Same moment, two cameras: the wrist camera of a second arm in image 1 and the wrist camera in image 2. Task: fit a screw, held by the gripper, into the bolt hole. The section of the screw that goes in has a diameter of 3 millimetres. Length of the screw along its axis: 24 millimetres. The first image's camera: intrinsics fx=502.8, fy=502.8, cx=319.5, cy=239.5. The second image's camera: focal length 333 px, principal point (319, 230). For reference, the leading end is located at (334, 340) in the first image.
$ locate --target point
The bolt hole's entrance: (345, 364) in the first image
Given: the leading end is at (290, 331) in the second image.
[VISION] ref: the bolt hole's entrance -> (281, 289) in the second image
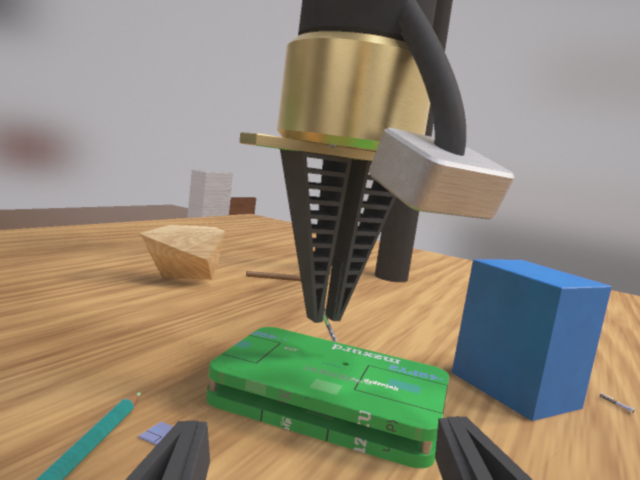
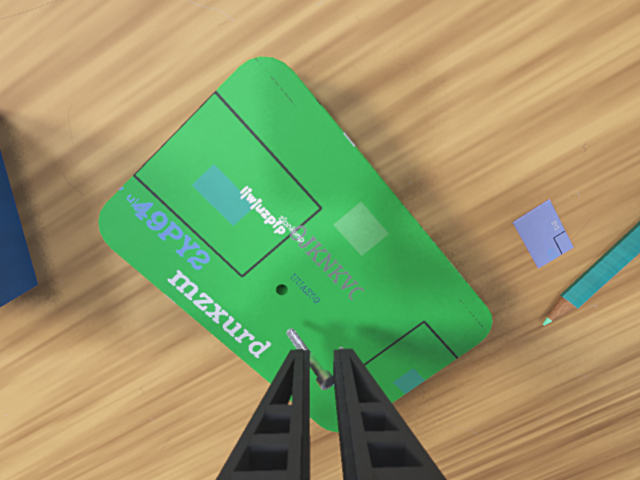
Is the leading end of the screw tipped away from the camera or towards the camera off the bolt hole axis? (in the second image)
Towards

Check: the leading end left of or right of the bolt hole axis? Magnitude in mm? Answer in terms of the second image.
4.7 mm right

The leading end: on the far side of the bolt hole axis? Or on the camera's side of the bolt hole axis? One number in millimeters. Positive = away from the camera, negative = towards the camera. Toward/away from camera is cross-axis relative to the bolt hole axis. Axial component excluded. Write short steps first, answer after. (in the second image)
The second image: leading end at (290, 331), bolt hole at (281, 289)
The first image: leading end at (334, 340), bolt hole at (345, 364)
Let g be the gap along the axis, d the offset away from the second image's camera, and s the offset to the right in the second image
s ≈ 4.7 mm
In the second image it looks 13.3 mm out along the axis: 0.48 g + 0.88 d - 0.04 s = 13.3
In the first image it looks 12.7 mm out along the axis: 0.92 g + 0.34 d - 0.19 s = 12.7
Solving: g = 11.4 mm, d = 9.1 mm
Answer: 9.1

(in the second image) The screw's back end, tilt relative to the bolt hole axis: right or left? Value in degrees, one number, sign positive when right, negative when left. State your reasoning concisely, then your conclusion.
Leading end at (290, 331)
20 mm back along its center line: (321, 374)
If it were straight, that would be at (286, 374)
The difference has a component of 35.3 px right
At about 3.51 px/mm, that's 35.3 / 3.51 = 10.1 mm
Its back end leans asin(10.1 / 20) = 30° that way, so its leading end points left
Answer: 30

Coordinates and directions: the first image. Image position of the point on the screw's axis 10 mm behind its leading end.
(329, 327)

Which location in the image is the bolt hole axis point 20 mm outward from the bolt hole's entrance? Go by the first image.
(350, 332)

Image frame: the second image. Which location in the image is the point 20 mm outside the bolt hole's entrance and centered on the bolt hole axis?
(276, 321)

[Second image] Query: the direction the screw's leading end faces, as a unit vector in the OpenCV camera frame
[-0.52, -0.39, 0.77]

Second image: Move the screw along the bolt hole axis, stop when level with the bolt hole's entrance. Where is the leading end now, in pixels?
(291, 313)

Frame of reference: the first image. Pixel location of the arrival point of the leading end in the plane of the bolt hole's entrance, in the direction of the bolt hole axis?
(332, 358)
